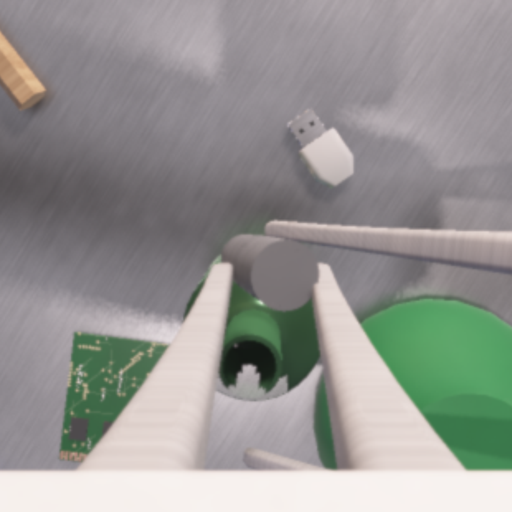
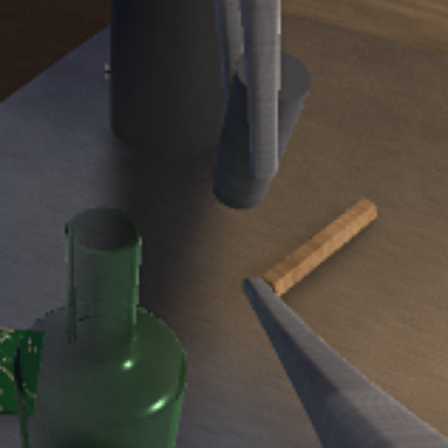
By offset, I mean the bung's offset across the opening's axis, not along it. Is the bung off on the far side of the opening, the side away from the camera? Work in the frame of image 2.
Yes
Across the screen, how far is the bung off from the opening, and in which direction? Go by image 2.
29 mm to the right
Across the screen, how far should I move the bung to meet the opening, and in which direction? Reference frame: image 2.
29 mm to the left
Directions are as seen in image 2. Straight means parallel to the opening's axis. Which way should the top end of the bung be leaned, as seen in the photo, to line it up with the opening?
Left
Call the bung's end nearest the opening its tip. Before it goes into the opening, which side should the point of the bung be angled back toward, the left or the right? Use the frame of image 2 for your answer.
It should be angled back toward the right.
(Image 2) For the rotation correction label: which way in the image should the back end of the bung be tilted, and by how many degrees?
Left, 4°
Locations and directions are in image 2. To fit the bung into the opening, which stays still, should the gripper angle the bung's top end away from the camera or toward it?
Angle the top end 15 degrees away from the camera.
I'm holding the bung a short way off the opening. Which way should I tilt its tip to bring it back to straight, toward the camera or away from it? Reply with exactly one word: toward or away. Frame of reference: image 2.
toward
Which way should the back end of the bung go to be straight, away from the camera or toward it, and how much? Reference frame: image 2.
Away from the camera, 15 degrees.
